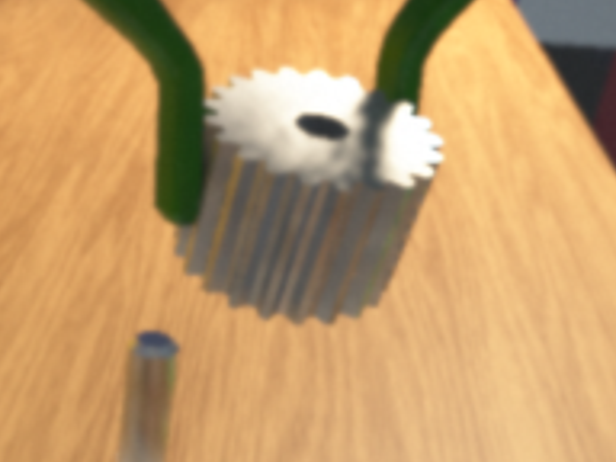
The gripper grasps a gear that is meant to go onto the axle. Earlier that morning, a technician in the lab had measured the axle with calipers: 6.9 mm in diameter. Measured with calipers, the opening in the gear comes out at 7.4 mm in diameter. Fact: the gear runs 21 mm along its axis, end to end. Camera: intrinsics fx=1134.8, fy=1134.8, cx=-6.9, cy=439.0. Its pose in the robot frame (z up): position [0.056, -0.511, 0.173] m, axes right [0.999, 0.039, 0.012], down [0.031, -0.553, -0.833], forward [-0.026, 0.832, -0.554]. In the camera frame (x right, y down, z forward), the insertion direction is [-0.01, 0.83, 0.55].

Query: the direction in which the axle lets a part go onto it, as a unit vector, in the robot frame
[0.00, 0.00, -1.00]

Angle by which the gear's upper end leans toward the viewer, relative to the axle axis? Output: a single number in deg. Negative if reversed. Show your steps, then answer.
If it were straight, the gear would be seen about 66° from end-on
It's seen about 57° from end-on
Its upper end leans 66 - 57 = 9° toward the viewer, so its leading end points away from the viewer
So: +9

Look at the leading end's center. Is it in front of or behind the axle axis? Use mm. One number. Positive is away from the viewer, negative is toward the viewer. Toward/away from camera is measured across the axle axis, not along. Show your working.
Leading end at (279, 257), axle at (154, 338)
Gap along the axis ≈ 3.4 mm
Pushed straight on, it lands at (276, 278)
Its miss has a component of 72.7 px away from the viewer
Scale that way ≈ 3.23 px/mm
Offset = 72.7 / 3.23 = 22.5 mm
So: +22.5

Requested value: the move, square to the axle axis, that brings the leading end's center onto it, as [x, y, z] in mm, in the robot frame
[-19.2, -19.3, 0.0]

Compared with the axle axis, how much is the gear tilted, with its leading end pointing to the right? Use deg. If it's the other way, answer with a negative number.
-7

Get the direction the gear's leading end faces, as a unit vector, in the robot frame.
[-0.09, 0.19, -0.98]

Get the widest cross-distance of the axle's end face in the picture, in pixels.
37 px

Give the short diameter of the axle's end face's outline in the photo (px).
17 px

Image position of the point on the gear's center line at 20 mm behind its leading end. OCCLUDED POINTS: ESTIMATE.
(320, 132)

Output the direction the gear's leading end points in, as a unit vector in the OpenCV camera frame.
[-0.09, 0.71, 0.70]

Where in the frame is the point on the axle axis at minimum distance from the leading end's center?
(156, 316)
